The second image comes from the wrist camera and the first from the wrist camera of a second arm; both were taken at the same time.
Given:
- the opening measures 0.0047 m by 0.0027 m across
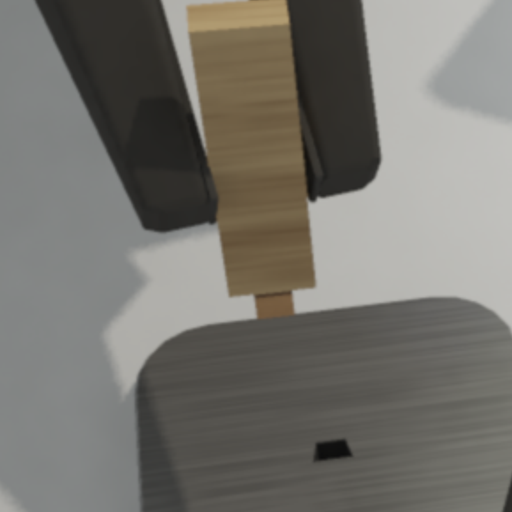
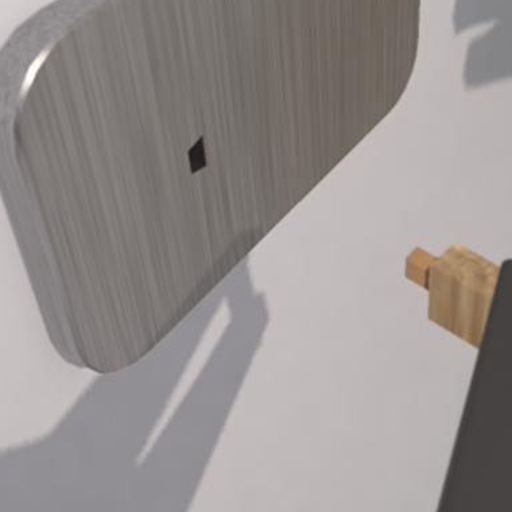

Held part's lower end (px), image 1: x=275, y=311
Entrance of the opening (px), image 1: x=331, y=449
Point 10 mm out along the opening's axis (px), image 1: x=326, y=402
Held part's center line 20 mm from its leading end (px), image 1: x=256, y=161
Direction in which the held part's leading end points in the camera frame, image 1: [-0.04, 0.73, 0.68]
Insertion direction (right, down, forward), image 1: [-0.05, 0.61, 0.79]
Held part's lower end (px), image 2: x=410, y=262
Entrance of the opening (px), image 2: x=197, y=156
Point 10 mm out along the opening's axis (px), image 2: x=265, y=185
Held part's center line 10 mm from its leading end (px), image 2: x=478, y=302
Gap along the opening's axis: 29.5 mm
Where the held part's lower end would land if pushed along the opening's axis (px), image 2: x=207, y=177
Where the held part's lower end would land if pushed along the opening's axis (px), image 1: x=298, y=462
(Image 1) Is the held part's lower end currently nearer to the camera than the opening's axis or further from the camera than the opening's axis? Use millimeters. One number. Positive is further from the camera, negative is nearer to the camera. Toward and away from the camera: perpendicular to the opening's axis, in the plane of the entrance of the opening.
-1.2
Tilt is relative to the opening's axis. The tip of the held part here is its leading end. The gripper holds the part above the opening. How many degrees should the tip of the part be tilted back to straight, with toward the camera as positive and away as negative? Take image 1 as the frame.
-9.4°
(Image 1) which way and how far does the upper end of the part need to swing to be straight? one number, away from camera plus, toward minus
-9.4°
